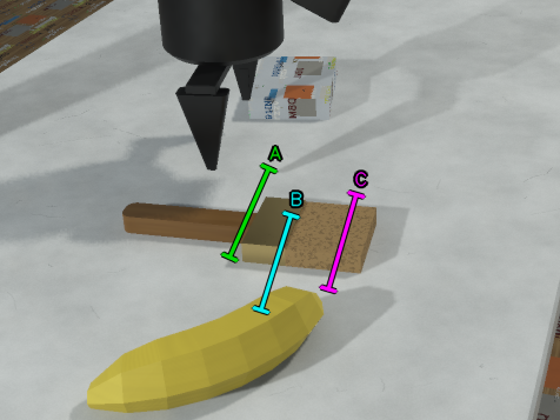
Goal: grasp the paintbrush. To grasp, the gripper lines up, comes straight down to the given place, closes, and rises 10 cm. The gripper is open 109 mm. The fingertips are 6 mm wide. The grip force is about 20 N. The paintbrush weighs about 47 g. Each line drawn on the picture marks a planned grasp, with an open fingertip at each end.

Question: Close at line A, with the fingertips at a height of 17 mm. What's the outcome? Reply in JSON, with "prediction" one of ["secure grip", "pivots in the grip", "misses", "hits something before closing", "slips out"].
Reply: {"prediction": "misses"}
